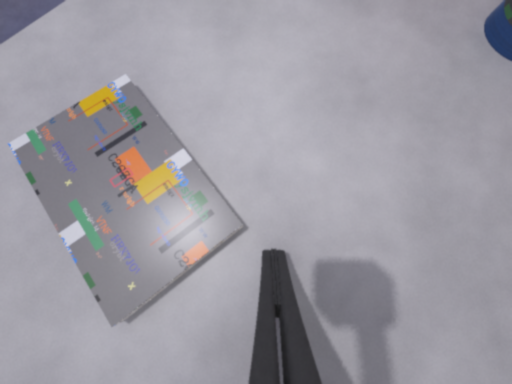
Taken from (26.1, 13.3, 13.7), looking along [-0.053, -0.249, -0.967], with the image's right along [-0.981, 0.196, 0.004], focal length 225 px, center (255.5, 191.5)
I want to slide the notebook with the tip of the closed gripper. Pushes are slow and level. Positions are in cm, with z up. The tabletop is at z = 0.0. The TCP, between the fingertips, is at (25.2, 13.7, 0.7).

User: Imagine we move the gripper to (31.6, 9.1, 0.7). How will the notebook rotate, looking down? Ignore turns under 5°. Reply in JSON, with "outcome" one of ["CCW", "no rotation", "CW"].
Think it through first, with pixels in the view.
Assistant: The push goes from (272, 255) to (151, 198).
In the view, it goes mostly left.
The center of mass is at (124, 184).
The push's line passes through the center of mass.
Pushing left, through the center of mass, slides it with almost no turn.
Answer: {"outcome": "no rotation"}
